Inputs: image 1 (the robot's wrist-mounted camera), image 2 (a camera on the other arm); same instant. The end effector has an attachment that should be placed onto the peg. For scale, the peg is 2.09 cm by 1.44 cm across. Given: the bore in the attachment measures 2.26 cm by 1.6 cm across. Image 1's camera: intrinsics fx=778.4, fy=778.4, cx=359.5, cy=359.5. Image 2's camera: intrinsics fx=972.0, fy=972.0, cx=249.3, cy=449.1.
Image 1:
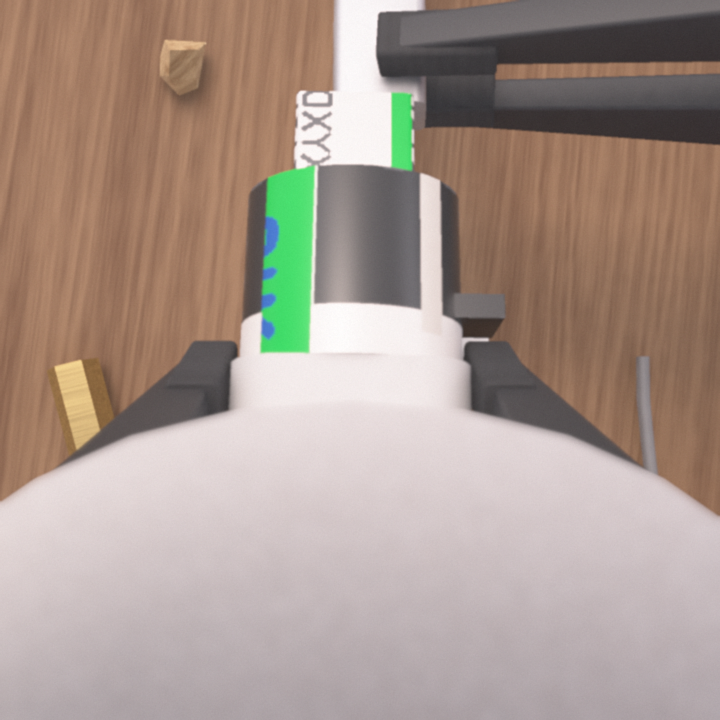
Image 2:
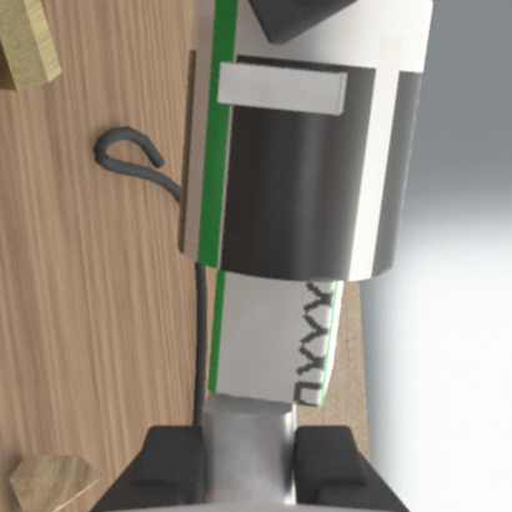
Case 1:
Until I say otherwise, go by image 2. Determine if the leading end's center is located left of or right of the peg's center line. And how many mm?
Right, 3.7 mm
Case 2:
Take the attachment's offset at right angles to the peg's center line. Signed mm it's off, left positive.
-3.7 mm
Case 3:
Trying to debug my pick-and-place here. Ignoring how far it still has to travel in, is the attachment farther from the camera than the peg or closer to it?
Farther
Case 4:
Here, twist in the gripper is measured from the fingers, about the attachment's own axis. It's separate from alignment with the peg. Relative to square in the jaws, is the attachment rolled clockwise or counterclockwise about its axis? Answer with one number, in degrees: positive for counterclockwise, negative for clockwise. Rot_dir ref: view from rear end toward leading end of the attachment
0
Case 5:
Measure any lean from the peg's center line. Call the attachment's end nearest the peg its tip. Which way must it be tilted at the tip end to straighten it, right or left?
right
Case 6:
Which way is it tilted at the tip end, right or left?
left
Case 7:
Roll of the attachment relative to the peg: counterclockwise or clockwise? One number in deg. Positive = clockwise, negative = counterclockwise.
+4
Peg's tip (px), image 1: (379, 117)
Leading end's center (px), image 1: (355, 115)
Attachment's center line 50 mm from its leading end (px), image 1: (351, 326)
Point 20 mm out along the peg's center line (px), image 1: (379, 200)
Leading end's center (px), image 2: (273, 377)
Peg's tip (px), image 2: (251, 393)
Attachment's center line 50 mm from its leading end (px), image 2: (305, 66)
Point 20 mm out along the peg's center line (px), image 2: (251, 274)
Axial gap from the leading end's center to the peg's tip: 1.1 mm
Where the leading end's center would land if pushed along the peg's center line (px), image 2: (273, 383)
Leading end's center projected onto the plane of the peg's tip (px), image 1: (355, 110)
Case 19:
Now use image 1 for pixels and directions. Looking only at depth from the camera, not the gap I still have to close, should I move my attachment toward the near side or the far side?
Toward the far side.
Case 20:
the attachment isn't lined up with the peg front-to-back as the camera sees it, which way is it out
forward, toward the camera
